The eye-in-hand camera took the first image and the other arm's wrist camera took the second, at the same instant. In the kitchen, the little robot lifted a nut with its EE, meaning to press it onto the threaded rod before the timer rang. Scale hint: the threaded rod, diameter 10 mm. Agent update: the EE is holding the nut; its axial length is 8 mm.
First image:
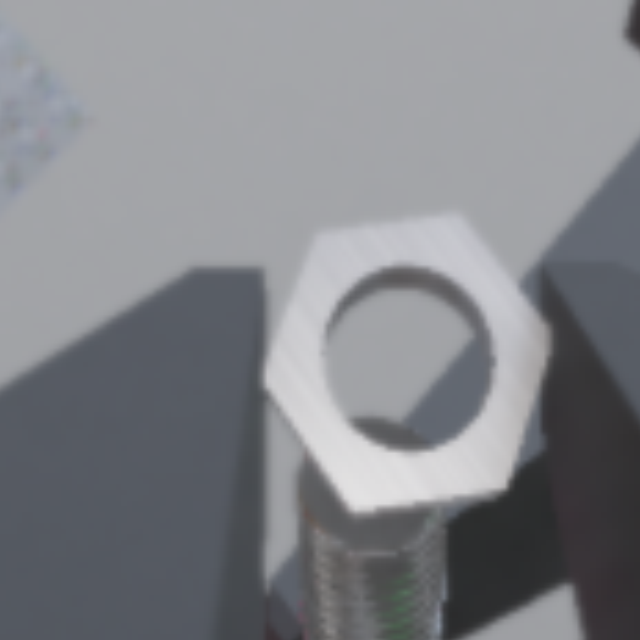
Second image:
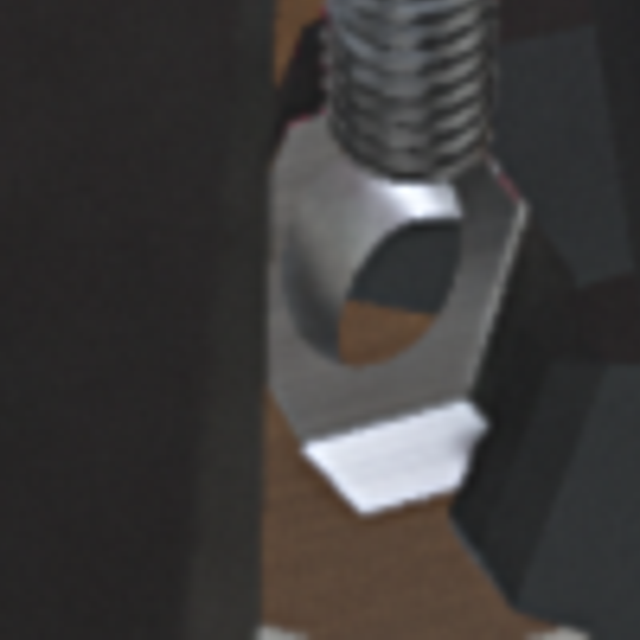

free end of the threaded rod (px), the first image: [370, 479]
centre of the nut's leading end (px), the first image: [403, 375]
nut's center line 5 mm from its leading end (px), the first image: [406, 364]
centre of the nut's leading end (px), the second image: [370, 250]
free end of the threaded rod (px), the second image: [409, 116]
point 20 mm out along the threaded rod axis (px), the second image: [406, 400]
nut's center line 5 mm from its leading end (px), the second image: [403, 292]
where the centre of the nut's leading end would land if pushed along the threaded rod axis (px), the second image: [370, 190]
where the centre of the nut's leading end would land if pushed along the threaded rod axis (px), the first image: [403, 413]
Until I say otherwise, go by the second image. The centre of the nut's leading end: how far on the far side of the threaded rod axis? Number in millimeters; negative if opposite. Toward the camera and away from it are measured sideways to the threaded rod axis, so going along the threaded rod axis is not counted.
-4.8
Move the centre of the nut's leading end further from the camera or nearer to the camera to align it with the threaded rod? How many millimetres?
further, 4.8 mm
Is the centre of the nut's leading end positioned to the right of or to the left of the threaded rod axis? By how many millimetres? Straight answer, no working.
left, 2.2 mm
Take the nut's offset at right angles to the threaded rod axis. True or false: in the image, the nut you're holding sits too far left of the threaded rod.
True
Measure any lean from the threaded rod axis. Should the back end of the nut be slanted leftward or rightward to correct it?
It should be slanted leftward.
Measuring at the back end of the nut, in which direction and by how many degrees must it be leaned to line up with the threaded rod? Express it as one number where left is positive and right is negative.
+22°
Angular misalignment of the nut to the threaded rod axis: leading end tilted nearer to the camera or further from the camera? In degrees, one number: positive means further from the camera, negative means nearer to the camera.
-18
